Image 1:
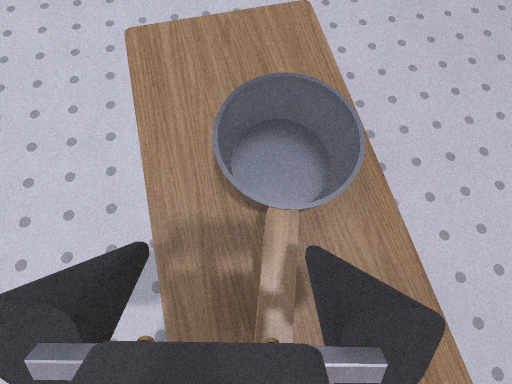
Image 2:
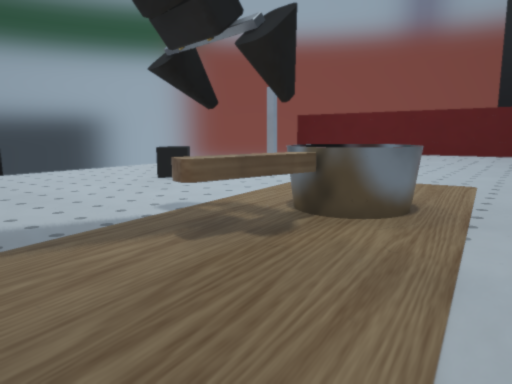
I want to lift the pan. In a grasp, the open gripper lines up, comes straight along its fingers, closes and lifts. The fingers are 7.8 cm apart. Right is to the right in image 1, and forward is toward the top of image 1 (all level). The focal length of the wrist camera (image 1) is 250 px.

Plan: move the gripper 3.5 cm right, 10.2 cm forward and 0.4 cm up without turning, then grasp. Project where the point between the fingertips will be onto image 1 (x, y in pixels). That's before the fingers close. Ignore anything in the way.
[290, 78]

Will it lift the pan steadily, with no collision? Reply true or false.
false
